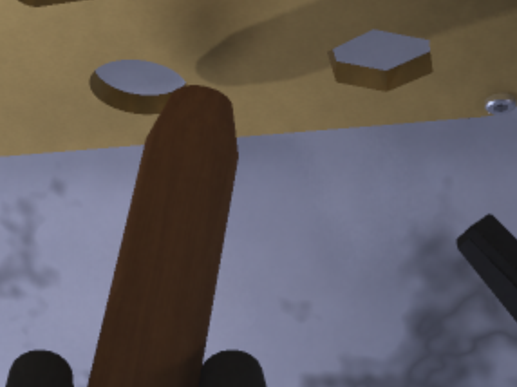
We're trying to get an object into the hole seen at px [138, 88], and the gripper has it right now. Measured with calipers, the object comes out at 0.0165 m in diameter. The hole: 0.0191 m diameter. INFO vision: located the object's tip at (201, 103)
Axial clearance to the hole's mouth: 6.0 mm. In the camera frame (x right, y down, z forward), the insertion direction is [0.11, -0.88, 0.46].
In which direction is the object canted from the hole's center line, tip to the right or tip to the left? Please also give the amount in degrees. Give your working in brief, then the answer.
Tip at (201, 103)
50 mm back along its center line: (145, 373)
If it were straight, that would be at (175, 380)
The difference has a component of 30.4 px to the left
At about 6.54 px/mm, that's 30.4 / 6.54 = 4.6 mm
Its back end leans asin(4.6 / 50) = 5° that way, so its tip points to the right
Final answer: Right, 5 degrees

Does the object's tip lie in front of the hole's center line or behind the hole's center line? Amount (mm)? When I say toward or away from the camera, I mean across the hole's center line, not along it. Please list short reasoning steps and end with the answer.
Tip at (201, 103), hole at (138, 88)
Gap along the axis ≈ 6.0 mm
Pushed straight in, it lands at (203, 76)
Its miss has a component of 19.6 px toward the viewer
Scale that way ≈ 2.92 px/mm
Offset = 19.6 / 2.92 = 6.7 mm
Final answer: In front, 6.7 mm
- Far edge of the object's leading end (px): (198, 120)
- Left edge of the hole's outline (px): (89, 82)
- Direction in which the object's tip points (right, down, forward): [0.21, -0.86, 0.47]
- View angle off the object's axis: 57 degrees
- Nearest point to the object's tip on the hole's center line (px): (135, 115)
